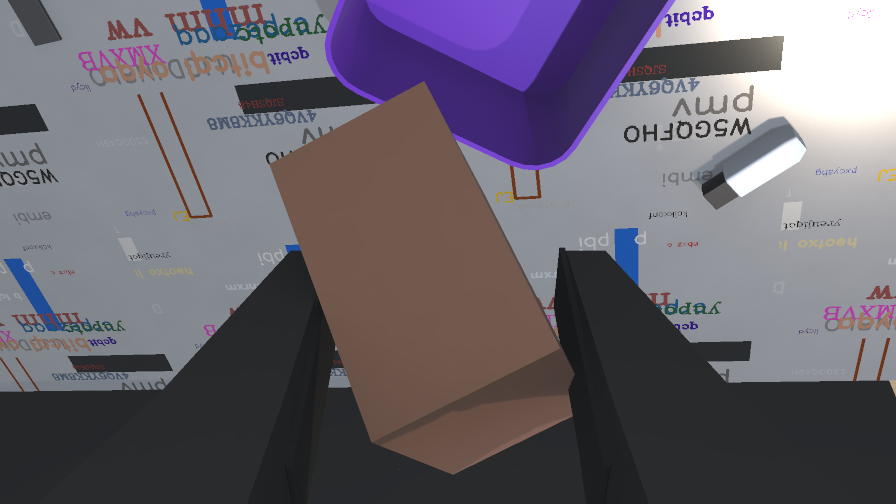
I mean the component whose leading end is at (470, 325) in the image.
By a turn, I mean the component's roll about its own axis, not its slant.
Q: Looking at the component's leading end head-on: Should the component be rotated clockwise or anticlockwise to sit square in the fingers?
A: anticlockwise
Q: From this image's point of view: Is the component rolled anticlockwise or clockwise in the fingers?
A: anticlockwise
